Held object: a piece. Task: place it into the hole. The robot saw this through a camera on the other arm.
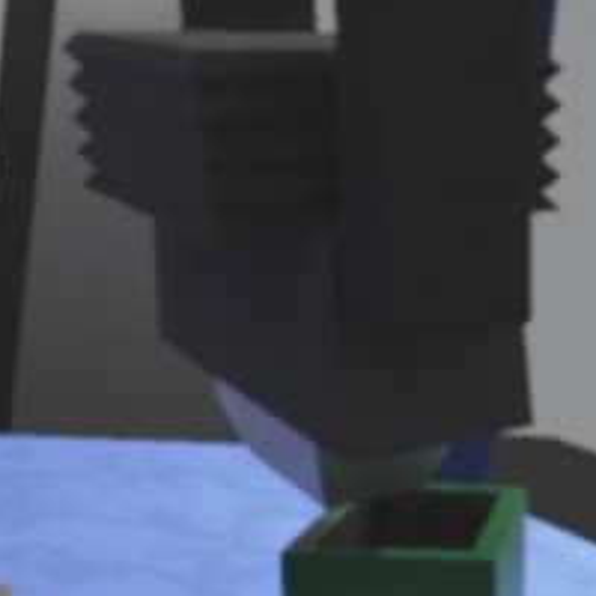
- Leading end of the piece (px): (335, 469)
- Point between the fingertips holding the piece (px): (334, 299)
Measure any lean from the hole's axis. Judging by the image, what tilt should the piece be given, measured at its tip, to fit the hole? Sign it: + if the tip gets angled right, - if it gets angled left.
-2°
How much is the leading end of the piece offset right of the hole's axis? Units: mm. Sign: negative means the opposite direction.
-10.4
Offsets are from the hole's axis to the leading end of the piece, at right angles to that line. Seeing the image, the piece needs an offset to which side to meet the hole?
The right
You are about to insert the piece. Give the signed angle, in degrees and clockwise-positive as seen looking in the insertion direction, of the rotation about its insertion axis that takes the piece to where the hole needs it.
+39°
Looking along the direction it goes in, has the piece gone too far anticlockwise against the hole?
Yes
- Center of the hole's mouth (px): (417, 516)
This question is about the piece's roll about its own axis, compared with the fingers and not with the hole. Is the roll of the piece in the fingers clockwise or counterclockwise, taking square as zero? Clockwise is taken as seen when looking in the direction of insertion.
Counterclockwise
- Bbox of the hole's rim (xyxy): [313, 486, 502, 551]
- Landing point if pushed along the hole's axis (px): (336, 508)
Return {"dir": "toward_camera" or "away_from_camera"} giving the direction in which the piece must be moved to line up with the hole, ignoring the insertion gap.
{"dir": "toward_camera"}
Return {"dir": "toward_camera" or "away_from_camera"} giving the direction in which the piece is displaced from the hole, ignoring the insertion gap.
{"dir": "away_from_camera"}
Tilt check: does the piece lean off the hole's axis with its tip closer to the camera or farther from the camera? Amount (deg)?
Farther, 9°
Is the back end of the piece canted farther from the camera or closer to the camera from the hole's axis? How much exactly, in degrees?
Closer, 9°
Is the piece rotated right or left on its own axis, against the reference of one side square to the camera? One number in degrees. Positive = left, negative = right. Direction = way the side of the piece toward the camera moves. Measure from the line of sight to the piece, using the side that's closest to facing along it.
-24
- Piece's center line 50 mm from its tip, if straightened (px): (325, 65)
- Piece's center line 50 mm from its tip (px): (306, 62)
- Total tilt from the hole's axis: 10°
